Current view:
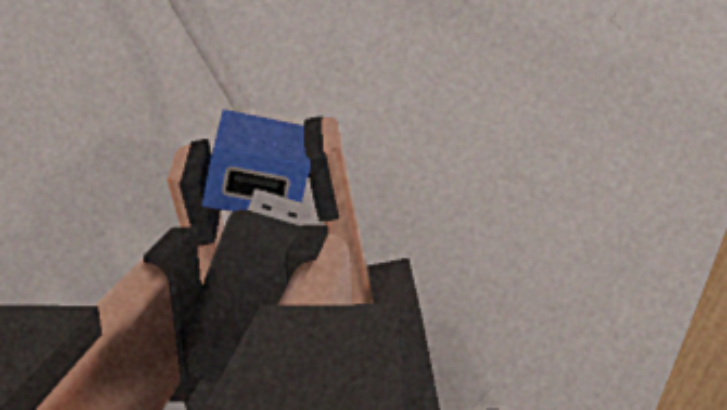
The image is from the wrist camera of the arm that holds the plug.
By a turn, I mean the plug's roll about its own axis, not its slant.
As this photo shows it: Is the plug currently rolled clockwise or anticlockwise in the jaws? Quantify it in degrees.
20.4 deg clockwise
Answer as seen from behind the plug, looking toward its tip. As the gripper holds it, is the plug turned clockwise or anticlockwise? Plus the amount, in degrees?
20.4 deg clockwise
